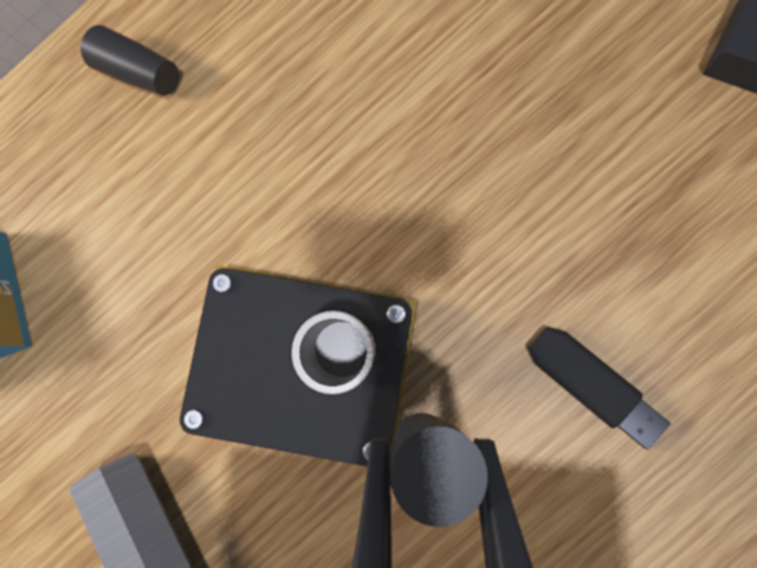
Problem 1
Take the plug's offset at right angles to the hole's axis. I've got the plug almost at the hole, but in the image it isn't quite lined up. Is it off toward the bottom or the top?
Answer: bottom

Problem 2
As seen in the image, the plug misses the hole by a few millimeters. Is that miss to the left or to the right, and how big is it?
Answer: To the right, 23.5 mm

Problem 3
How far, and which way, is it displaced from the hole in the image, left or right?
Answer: 23.5 mm right
